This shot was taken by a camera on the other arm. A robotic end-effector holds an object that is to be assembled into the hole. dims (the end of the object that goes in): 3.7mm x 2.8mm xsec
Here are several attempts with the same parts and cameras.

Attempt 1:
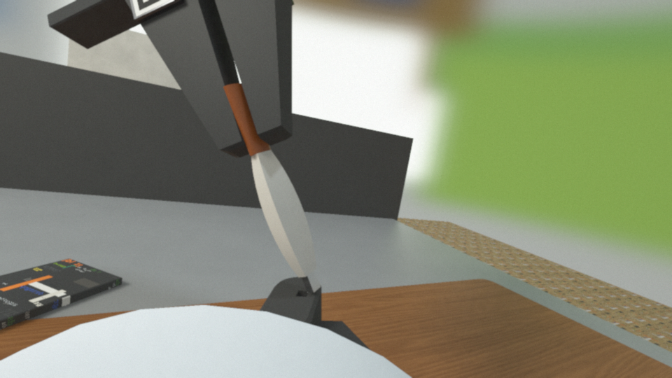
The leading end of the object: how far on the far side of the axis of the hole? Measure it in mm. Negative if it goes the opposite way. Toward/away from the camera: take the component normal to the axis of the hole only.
-0.8
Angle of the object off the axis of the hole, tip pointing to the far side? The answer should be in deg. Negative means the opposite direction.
-5
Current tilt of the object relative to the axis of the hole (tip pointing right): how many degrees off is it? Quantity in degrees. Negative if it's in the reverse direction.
+20
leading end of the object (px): (314, 289)

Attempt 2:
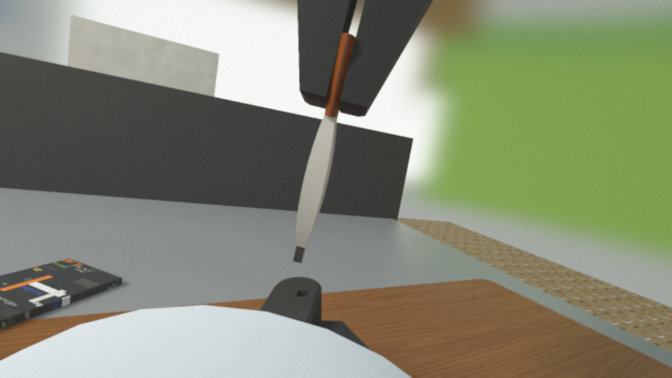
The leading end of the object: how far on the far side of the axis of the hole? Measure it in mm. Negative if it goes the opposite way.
+1.6
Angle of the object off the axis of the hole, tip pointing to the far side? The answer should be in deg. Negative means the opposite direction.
+8
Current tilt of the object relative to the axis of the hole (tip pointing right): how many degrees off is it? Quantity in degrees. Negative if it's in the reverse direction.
-12
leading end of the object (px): (298, 259)

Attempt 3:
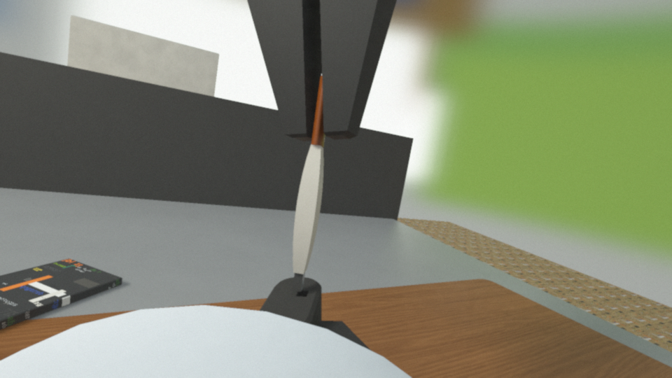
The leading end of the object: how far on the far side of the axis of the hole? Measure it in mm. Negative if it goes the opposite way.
+0.2
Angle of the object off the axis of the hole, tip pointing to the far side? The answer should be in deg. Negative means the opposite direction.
-7
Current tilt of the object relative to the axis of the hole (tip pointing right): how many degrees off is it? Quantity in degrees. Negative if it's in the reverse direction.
-8
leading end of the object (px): (297, 289)

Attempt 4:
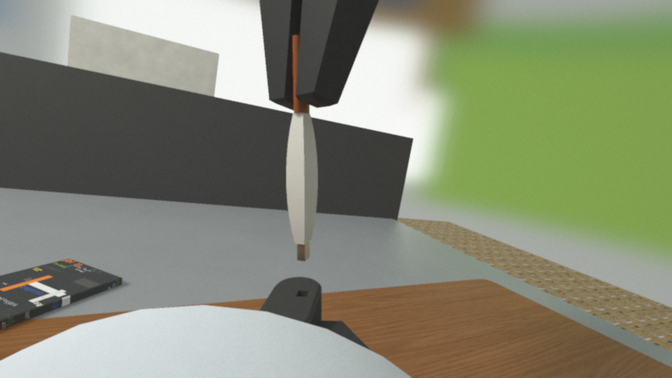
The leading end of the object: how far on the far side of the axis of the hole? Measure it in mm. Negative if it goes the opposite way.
+3.1
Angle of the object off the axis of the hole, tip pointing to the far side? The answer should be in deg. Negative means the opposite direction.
0
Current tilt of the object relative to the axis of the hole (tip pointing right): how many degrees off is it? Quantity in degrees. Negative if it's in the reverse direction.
0
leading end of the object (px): (303, 259)

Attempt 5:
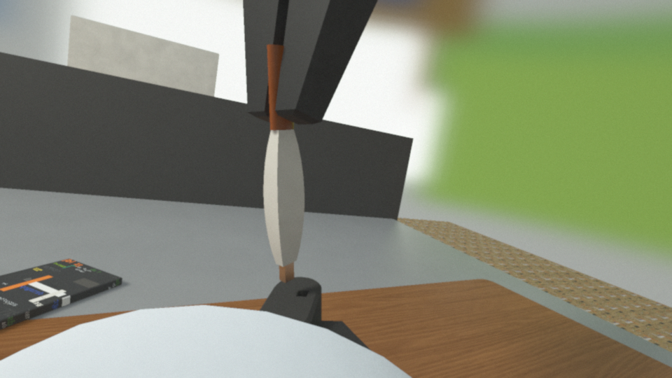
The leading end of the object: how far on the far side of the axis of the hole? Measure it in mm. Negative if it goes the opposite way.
-1.3
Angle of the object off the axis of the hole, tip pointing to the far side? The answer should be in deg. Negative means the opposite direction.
+5
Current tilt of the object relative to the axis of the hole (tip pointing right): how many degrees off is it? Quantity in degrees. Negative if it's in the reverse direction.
0
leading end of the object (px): (286, 279)

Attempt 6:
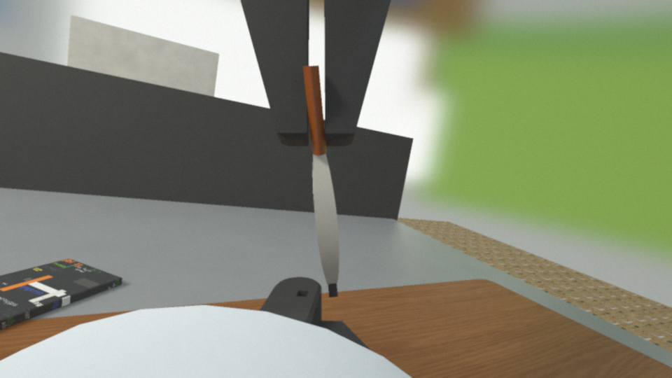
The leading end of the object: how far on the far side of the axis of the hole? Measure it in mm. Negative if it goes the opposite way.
-2.0
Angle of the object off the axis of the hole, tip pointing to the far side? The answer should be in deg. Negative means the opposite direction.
+12
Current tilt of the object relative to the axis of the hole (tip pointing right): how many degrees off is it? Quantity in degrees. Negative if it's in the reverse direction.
+5
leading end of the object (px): (333, 293)

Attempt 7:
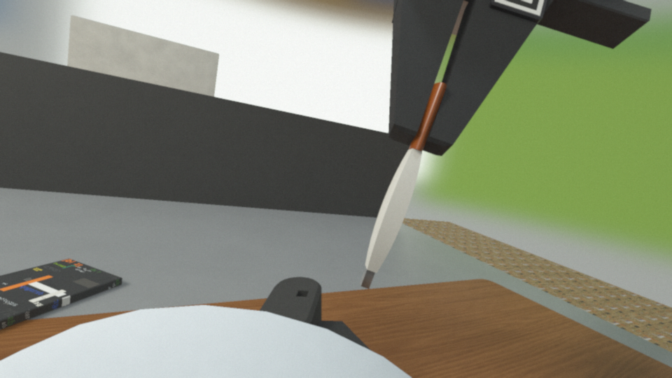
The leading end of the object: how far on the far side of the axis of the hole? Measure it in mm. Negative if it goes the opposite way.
+0.8
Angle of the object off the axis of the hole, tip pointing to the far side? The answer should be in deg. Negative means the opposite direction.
-6
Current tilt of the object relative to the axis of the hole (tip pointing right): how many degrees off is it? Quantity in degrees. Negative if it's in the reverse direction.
-20
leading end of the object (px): (364, 285)

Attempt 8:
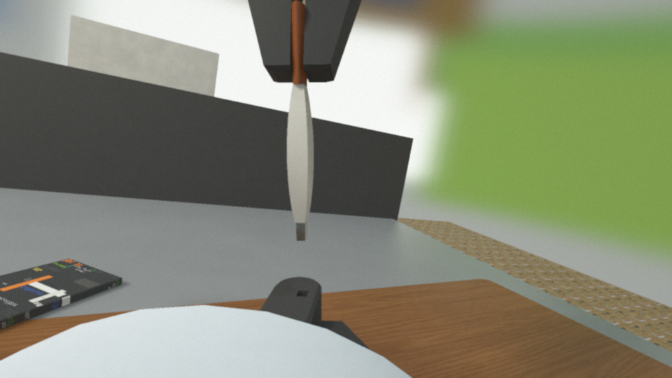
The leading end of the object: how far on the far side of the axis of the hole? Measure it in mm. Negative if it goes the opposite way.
0.0
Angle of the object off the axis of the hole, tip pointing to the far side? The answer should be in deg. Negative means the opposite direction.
0
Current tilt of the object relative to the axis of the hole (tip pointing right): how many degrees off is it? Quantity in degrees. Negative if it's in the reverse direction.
0
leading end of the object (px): (301, 239)
